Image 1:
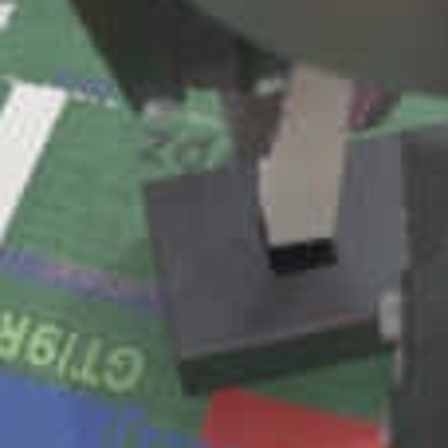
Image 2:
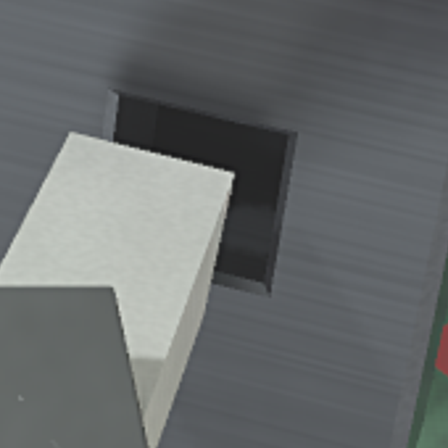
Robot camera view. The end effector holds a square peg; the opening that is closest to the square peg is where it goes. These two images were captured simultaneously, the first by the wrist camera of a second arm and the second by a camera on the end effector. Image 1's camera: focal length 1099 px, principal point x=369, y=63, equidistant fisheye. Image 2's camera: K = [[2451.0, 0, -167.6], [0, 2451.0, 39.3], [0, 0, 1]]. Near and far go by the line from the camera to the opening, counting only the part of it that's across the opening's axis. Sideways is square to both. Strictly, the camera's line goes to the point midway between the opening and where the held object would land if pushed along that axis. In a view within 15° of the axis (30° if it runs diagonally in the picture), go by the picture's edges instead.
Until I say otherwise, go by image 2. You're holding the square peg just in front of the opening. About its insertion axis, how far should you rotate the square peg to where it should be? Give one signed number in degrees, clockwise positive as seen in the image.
-3°

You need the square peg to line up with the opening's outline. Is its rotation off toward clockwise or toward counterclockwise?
It's off toward clockwise.

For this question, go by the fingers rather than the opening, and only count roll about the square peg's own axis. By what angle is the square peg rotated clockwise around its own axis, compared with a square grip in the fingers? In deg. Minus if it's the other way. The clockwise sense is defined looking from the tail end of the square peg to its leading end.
7
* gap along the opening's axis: 7 mm
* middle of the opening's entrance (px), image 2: x=189, y=194
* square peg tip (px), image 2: x=137, y=224

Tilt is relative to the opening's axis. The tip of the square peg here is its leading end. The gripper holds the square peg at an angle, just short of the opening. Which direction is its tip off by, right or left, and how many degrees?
Left, 3 degrees

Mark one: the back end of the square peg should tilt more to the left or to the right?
left
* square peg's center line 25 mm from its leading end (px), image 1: x=299, y=155
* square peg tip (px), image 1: x=296, y=212
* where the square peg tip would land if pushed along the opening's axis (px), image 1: x=296, y=228
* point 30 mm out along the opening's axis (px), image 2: x=97, y=370
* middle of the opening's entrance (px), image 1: x=298, y=239
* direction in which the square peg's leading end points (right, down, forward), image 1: [-0.09, 0.57, 0.81]
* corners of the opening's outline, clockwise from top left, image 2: x=116, y=99, x=287, y=138, x=261, y=288, x=96, y=246

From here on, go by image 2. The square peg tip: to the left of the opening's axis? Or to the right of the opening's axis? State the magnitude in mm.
3 mm left

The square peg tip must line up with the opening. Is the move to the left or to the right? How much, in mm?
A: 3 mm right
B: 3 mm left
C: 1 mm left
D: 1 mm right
A
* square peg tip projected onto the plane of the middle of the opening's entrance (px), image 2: x=159, y=185
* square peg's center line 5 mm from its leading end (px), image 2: x=125, y=251
